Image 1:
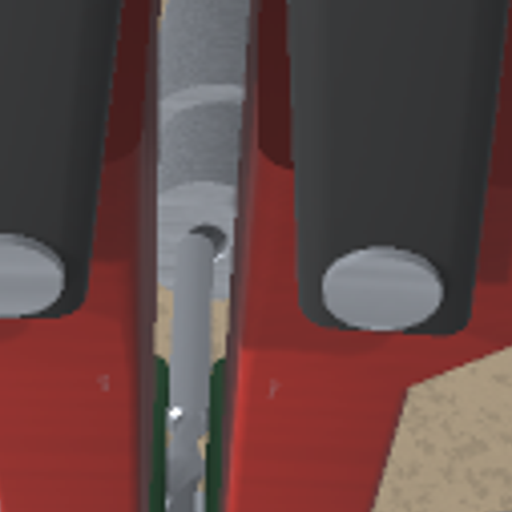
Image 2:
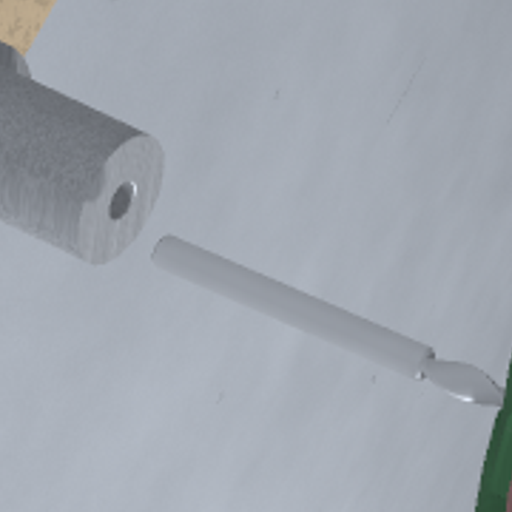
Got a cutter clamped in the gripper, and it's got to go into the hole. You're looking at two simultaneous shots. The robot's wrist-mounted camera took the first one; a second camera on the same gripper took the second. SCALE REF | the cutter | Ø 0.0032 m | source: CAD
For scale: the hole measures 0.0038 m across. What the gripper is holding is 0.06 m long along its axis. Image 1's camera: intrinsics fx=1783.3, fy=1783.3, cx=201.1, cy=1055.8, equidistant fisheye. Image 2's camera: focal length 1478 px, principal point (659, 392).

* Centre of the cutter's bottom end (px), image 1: (195, 247)
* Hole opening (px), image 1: (207, 242)
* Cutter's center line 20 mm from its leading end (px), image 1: (189, 374)
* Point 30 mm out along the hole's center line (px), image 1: (177, 440)
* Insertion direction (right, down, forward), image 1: [0.08, -0.85, 0.53]
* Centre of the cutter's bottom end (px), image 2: (161, 249)
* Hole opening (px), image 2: (122, 200)
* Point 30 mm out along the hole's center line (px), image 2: (411, 337)
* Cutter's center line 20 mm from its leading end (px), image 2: (357, 335)
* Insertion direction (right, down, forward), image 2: [-0.90, -0.42, 0.08]
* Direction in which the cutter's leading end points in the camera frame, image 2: [-0.91, -0.39, 0.13]
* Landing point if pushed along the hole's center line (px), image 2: (98, 220)
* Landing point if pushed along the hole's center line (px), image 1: (200, 210)
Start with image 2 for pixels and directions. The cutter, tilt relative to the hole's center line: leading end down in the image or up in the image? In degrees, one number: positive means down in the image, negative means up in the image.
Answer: +2
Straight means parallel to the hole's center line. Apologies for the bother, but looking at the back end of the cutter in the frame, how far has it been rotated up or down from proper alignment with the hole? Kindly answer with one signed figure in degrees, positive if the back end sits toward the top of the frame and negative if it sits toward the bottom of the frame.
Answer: +2°
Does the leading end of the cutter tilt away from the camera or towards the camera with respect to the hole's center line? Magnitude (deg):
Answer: 3° away
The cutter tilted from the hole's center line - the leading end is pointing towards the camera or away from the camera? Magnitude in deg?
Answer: 3° away
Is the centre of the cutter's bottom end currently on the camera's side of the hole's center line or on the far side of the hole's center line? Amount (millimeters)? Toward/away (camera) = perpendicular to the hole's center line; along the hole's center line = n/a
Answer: 2.5 mm to the camera's side
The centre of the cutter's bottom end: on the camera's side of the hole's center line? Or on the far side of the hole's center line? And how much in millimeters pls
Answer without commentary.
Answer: 2.5 mm to the camera's side
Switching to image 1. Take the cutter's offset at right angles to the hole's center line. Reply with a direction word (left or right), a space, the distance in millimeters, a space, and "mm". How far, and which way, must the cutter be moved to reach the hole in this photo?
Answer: right 1.0 mm
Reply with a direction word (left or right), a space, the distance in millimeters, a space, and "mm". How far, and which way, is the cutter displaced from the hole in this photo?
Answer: left 1.0 mm
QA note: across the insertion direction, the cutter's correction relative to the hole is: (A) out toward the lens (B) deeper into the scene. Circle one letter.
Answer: B
